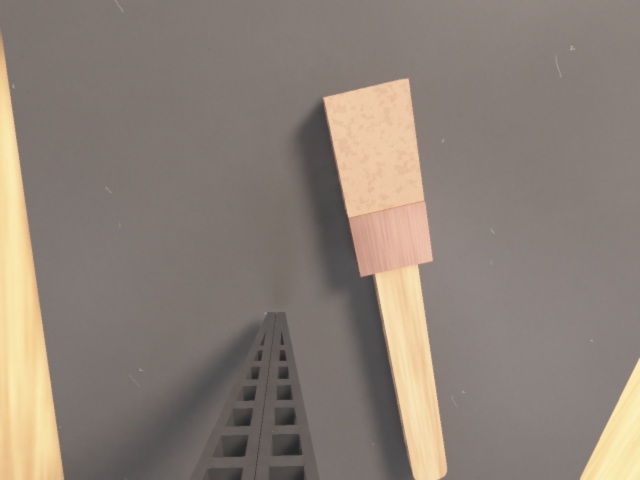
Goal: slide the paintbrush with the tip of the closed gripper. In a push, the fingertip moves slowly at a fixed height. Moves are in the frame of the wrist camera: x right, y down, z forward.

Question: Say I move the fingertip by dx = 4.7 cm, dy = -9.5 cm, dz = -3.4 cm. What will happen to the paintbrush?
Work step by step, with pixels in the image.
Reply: The push goes from [276, 318] to [397, 71].
In the image, it goes mostly up.
The center of mass is at [398, 293].
The push's line passes left of the center of mass.
Pushing up, left of the center of mass, turns it clockwise.
Answer: It slides, and turns clockwise by about 15° (seen from above).

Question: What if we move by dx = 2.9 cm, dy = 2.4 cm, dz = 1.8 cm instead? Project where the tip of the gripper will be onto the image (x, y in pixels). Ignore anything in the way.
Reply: [339, 360]
